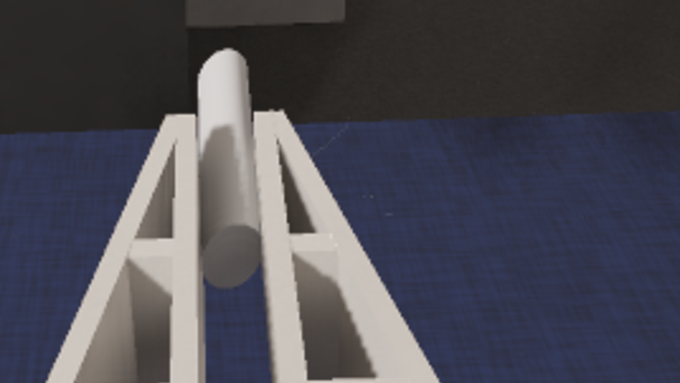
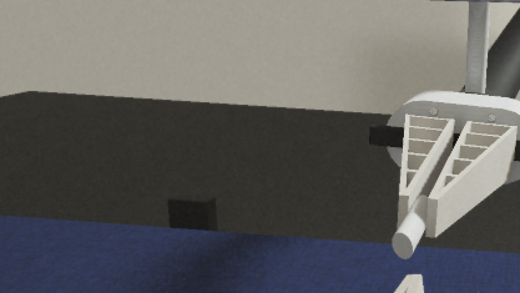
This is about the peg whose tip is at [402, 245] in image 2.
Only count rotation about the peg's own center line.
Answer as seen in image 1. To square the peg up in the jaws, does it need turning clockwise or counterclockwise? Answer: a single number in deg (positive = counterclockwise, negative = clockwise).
23

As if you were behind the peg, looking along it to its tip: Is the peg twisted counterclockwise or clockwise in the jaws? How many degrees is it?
clockwise, 23°
